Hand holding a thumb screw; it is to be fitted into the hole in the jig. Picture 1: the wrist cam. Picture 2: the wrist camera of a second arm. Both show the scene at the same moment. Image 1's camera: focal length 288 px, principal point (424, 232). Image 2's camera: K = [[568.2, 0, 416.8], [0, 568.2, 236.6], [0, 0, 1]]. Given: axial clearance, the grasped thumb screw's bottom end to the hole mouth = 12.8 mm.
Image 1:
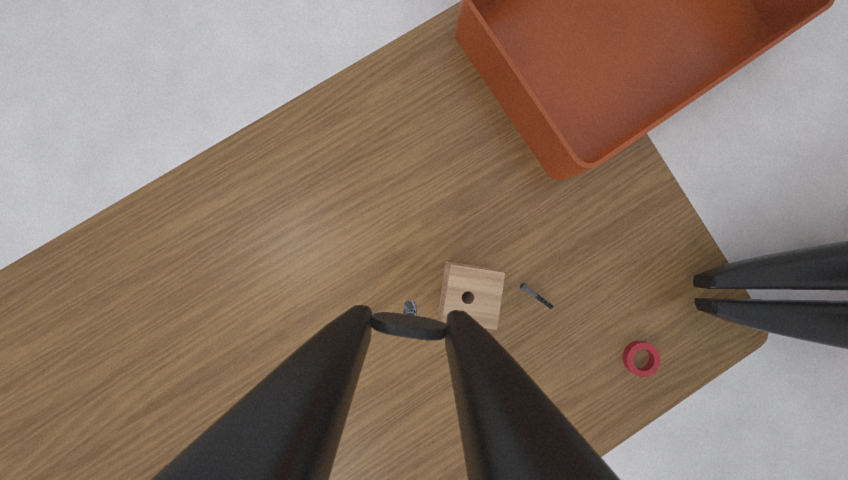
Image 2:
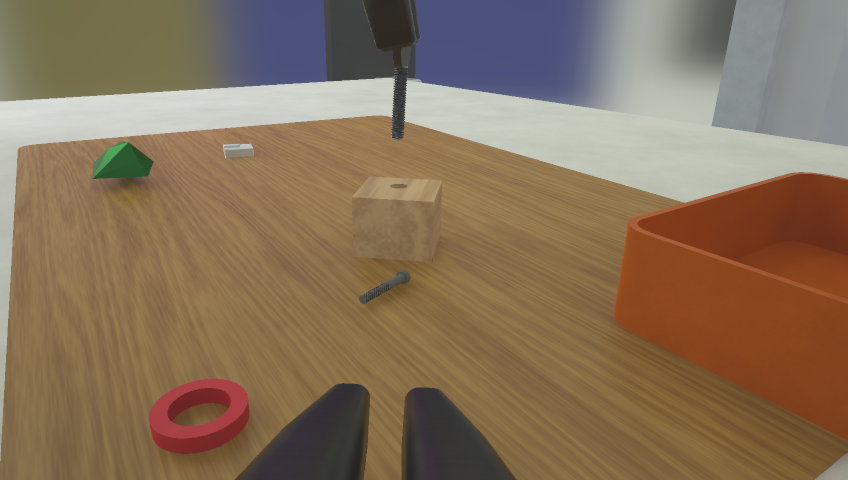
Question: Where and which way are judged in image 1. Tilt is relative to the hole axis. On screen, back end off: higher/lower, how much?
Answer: Higher, 3°
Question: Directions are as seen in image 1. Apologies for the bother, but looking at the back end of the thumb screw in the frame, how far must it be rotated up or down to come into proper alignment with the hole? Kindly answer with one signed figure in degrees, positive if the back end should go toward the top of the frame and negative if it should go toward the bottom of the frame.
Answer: -3°
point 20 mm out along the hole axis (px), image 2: (398, 135)
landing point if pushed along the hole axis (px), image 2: (397, 167)
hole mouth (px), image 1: (468, 297)
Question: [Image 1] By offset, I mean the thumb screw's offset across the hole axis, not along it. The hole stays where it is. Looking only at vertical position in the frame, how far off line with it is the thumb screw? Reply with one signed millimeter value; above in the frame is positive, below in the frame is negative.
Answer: -1 mm
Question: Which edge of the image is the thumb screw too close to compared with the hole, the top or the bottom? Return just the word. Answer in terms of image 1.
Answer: bottom
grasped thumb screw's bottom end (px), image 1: (410, 306)
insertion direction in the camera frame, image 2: [-0.01, 0.93, 0.36]
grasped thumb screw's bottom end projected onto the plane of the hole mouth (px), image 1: (410, 300)
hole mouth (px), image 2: (398, 186)
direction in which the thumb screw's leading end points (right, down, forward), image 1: [-0.04, 0.08, 1.00]
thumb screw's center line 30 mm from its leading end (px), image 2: (401, 67)
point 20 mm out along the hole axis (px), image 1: (476, 306)
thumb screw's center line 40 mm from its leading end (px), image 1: (409, 326)
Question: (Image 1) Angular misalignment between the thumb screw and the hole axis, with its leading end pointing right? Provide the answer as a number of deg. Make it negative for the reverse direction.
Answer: 0
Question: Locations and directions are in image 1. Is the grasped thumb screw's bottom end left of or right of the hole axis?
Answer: left
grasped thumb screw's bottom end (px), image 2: (397, 138)
